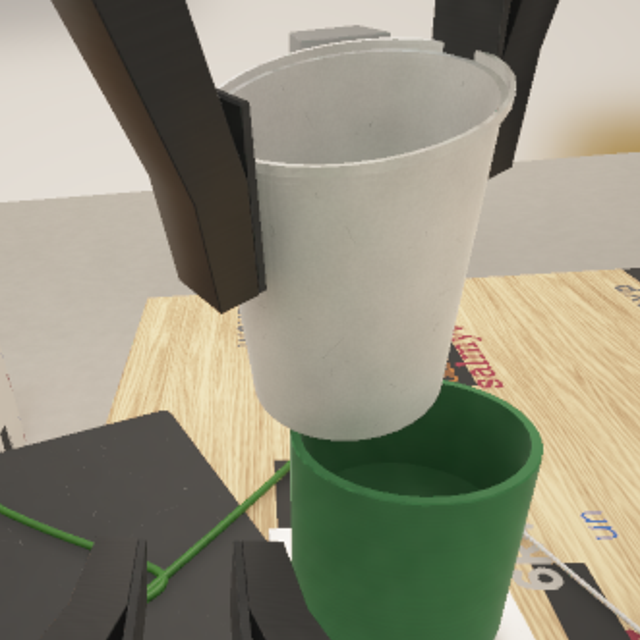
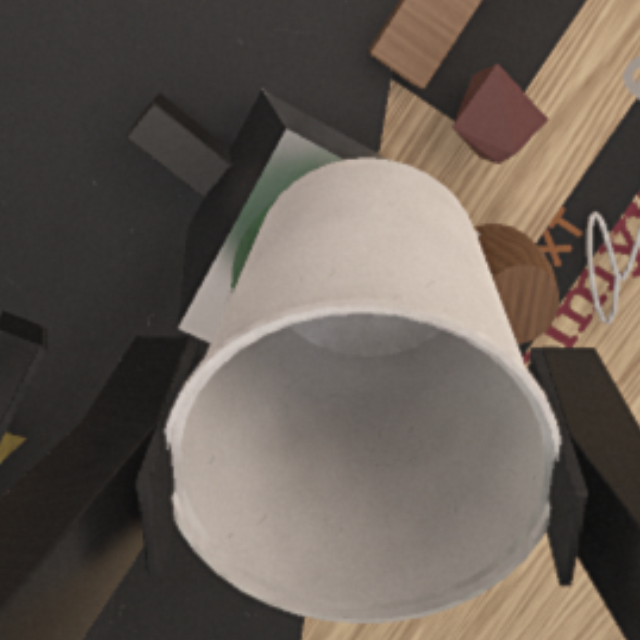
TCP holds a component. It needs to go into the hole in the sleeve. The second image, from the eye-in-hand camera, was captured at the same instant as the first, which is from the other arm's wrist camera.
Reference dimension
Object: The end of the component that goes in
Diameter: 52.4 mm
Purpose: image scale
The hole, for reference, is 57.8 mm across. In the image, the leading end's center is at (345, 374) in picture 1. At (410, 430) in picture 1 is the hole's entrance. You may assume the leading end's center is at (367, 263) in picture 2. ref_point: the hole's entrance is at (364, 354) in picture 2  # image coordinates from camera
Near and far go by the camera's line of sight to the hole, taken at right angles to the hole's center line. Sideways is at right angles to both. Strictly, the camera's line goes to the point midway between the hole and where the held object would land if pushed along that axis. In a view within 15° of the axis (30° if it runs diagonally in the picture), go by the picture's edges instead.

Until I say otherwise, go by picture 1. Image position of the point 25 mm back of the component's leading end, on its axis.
(346, 301)
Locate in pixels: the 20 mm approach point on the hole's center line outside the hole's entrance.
(418, 362)
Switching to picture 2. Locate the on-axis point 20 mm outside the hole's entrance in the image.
(379, 388)
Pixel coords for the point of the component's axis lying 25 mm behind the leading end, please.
(365, 317)
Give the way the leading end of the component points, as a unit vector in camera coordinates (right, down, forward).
[0.02, -0.43, 0.90]
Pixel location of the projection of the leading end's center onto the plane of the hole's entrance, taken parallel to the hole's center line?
(362, 255)
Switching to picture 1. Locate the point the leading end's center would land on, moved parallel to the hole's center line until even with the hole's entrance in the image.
(344, 394)
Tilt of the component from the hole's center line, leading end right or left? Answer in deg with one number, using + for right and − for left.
1
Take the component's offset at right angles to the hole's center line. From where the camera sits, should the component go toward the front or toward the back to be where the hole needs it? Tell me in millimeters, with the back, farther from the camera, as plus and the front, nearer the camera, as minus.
-18.0 mm
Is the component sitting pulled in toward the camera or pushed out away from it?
Pushed out away from the camera, 18.0 mm.
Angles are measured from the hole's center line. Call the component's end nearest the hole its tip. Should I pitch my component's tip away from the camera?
No.
